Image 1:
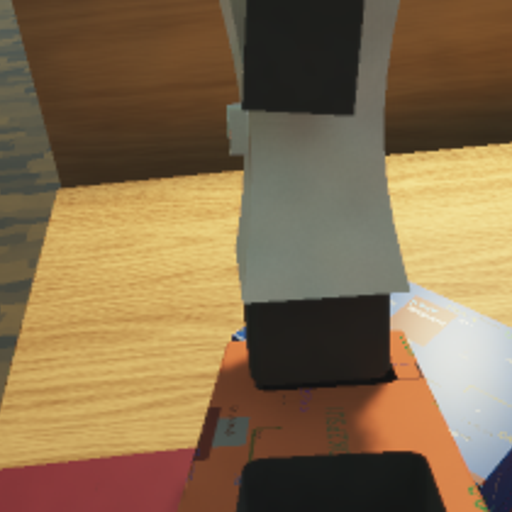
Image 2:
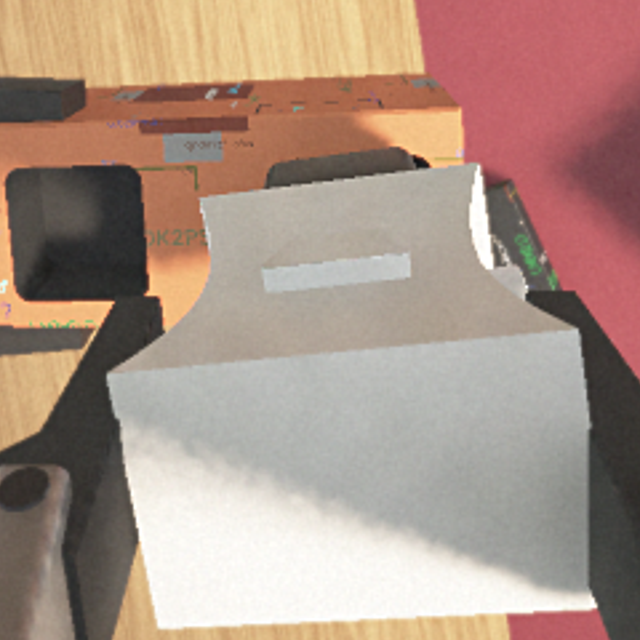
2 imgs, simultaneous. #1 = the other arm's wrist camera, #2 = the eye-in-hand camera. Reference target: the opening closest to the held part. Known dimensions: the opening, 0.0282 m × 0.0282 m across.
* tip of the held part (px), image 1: [313, 358]
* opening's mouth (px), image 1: [323, 363]
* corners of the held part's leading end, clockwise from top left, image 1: [248, 342], [363, 334], [389, 377], [254, 386]
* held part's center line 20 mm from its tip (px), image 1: [310, 265]
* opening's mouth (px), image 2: [359, 228]
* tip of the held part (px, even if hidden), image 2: [347, 221]
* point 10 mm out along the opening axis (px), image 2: [362, 246]
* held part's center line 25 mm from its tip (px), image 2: [349, 277]
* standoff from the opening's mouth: 2.0 mm
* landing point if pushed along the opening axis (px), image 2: [347, 218]
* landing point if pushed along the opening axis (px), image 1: [314, 367]

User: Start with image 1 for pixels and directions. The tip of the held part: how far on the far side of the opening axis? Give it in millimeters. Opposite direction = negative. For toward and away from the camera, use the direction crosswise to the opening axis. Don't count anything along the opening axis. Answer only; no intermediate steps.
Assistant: -2.3

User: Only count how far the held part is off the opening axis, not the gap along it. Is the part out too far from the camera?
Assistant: No

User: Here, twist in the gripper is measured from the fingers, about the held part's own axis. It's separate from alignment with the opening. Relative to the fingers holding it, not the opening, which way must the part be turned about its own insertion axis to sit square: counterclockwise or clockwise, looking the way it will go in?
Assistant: Clockwise

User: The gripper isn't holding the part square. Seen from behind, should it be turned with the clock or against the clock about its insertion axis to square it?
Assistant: It should be turned with the clock.

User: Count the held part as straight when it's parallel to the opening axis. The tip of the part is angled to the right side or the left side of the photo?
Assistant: It is angled to the left side.

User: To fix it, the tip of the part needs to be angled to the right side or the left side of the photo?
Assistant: It needs to be angled to the right side.

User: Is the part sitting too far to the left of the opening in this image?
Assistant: Yes

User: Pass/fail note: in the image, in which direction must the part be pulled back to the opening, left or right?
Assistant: Right

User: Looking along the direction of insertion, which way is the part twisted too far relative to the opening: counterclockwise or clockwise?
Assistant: counterclockwise

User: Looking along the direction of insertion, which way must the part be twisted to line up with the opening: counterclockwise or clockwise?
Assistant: clockwise

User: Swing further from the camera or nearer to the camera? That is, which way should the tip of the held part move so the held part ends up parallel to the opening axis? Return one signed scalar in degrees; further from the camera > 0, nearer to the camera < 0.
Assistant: -1
